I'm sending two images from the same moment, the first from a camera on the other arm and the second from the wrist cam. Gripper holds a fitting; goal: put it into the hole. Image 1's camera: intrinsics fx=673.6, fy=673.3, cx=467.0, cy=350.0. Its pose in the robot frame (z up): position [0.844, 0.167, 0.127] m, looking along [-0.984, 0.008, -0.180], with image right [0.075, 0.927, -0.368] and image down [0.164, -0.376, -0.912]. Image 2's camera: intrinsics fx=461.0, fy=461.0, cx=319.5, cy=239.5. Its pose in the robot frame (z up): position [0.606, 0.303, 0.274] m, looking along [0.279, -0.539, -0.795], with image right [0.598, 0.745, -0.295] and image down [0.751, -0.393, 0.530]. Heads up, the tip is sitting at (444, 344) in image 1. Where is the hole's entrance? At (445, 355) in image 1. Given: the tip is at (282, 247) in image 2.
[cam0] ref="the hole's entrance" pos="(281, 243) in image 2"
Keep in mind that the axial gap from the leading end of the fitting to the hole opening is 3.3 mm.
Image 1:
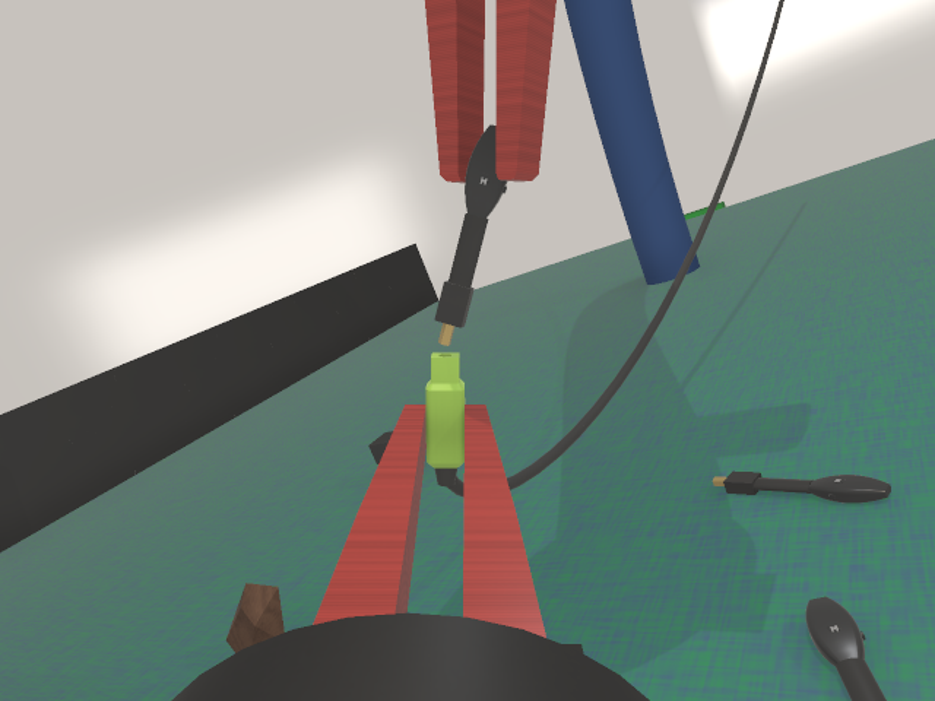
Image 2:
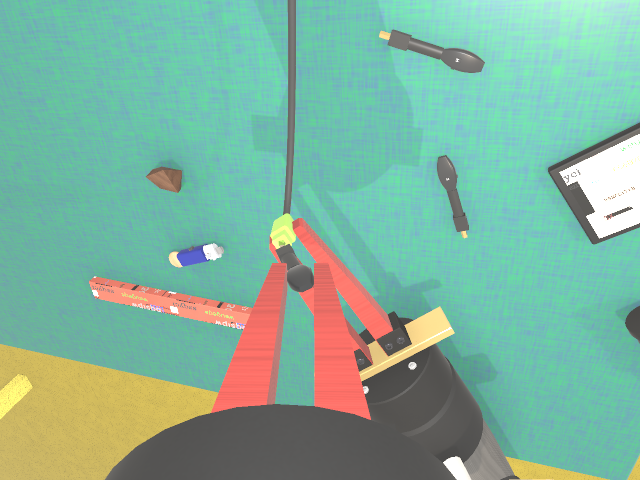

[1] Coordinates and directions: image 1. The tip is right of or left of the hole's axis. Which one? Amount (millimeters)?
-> Left, 0.3 mm
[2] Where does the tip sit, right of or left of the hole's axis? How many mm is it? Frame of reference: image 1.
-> Left, 0.3 mm
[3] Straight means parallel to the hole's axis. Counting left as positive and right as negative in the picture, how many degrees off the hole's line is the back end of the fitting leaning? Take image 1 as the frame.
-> -14°
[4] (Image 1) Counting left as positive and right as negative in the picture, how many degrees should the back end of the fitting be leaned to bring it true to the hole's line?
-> 14°
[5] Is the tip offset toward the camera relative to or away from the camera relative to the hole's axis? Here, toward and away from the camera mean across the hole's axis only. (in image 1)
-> Toward
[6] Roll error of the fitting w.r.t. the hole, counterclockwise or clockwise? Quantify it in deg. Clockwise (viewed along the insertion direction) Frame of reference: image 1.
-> Can't tell exactly from this view: probably between 33° clockwise and 3° counterclockwise. I'd look again from closer, or from another side.
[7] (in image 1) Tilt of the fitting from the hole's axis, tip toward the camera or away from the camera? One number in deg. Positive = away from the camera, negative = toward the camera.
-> 2
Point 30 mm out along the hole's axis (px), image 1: (444, 245)
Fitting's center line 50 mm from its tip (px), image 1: (491, 160)
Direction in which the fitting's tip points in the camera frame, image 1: [-0.25, 0.95, 0.20]
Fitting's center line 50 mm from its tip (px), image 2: (301, 280)
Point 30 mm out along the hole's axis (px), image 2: (277, 268)
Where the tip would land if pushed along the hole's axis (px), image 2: (282, 245)
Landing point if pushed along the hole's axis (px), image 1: (444, 356)
